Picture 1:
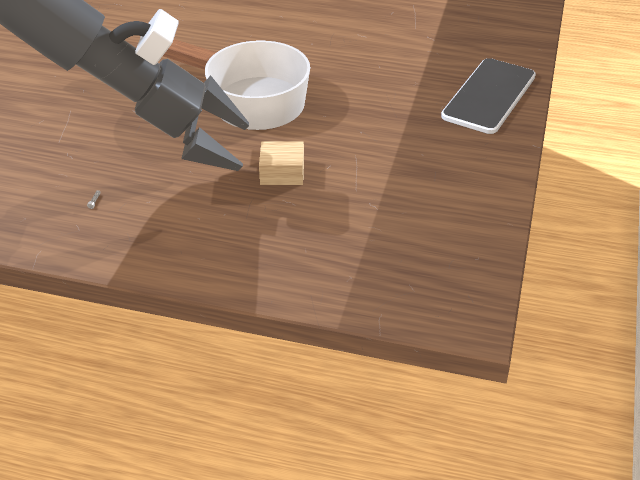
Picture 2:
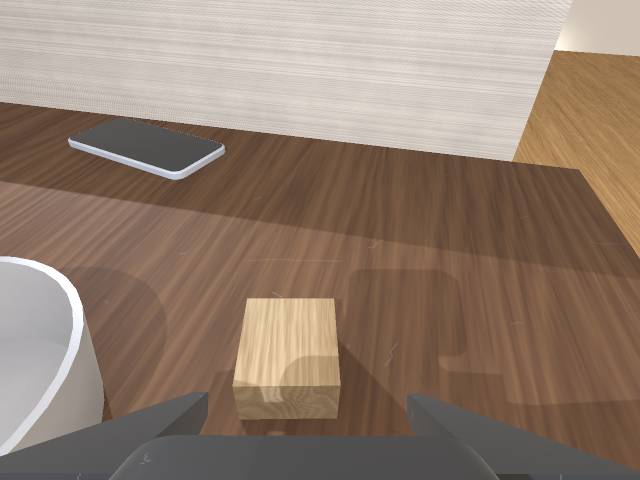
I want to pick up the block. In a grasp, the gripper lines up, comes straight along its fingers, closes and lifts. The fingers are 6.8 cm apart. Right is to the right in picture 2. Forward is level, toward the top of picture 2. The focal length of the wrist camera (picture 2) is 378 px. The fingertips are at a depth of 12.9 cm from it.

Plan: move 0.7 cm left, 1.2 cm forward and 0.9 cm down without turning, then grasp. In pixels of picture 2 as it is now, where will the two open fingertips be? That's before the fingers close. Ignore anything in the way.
(201, 384) and (379, 385)

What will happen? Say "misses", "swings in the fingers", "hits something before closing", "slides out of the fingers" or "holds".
misses

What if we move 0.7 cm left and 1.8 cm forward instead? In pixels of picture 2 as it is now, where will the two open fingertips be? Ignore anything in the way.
(201, 357) and (380, 359)

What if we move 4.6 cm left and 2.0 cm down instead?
(91, 429) and (275, 430)

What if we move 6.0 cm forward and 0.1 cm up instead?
(237, 277) and (384, 279)

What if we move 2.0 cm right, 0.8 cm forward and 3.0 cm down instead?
(273, 423) and (439, 424)

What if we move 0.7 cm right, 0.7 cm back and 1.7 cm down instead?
(229, 448) and (421, 449)
